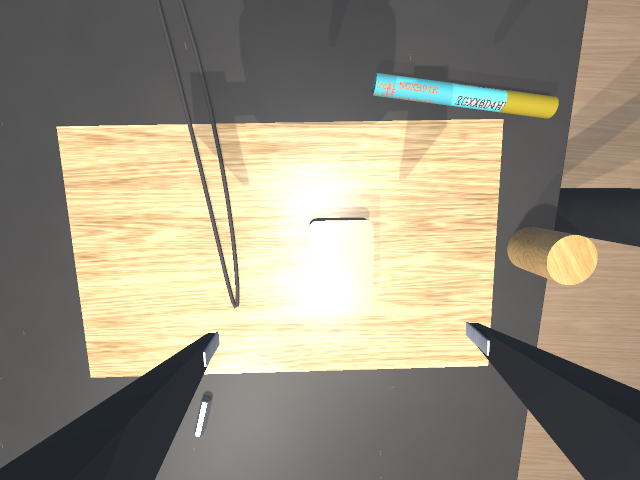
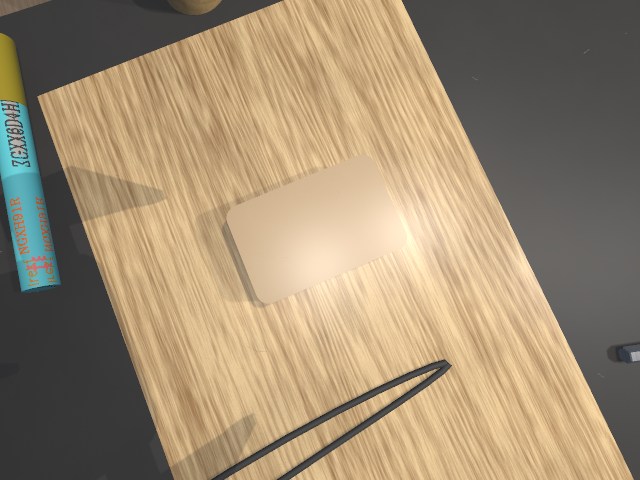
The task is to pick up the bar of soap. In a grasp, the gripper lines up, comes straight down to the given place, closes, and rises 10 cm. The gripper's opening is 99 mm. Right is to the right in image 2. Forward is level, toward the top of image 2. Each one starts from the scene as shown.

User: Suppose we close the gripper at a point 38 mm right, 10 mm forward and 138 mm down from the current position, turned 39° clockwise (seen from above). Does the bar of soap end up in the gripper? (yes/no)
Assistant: no

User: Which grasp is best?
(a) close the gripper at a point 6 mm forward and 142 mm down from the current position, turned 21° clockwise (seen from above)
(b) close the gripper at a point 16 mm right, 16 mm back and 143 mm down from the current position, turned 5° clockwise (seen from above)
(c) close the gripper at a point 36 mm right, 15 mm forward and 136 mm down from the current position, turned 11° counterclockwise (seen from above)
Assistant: (a)

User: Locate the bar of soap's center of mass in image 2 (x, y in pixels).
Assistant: [316, 230]

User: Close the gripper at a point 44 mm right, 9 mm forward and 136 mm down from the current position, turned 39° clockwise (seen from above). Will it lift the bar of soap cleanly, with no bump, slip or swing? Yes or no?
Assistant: No

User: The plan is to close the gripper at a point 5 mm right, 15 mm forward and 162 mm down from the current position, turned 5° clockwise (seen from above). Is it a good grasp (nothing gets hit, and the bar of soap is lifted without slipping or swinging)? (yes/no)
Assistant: no

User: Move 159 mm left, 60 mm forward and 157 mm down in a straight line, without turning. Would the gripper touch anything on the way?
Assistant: Yes

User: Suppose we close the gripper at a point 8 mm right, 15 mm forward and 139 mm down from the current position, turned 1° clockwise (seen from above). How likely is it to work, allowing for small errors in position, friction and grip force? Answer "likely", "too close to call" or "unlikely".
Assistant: likely

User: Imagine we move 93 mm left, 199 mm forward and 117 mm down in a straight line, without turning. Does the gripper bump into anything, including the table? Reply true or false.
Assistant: true

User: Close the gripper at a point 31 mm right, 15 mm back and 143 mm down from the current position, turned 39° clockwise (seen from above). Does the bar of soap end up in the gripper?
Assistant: No.
